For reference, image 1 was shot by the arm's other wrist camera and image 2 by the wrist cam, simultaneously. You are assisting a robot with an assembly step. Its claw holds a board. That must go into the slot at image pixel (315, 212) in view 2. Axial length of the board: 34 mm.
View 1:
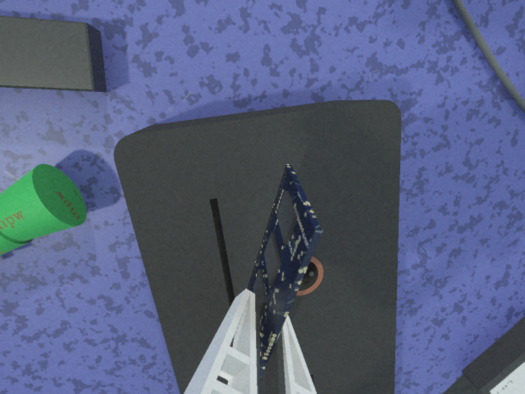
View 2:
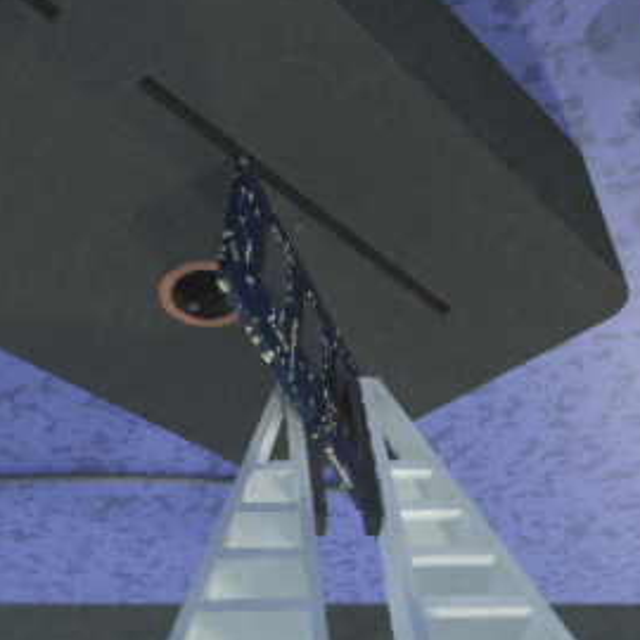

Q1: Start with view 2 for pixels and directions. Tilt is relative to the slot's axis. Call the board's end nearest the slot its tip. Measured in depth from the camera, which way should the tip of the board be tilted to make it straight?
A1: Toward the camera

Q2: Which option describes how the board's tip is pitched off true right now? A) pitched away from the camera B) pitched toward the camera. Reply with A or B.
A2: A

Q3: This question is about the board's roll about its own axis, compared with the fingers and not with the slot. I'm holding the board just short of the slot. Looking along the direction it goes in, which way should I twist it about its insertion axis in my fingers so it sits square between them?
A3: Clockwise

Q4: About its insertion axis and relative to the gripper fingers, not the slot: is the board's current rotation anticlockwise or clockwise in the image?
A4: anticlockwise

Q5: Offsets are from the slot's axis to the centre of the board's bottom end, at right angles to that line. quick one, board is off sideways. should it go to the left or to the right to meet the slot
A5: to the left

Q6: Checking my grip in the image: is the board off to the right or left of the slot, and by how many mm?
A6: Right, 1 mm

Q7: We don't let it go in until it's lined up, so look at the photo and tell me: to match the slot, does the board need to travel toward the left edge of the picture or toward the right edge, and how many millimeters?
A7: Toward the left edge, 1 mm

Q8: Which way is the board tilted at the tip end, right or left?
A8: Right

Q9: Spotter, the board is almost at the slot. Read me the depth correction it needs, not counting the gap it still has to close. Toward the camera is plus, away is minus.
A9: +19 mm

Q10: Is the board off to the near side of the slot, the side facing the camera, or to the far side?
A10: far

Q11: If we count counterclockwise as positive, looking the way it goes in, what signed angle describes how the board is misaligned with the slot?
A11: -20°
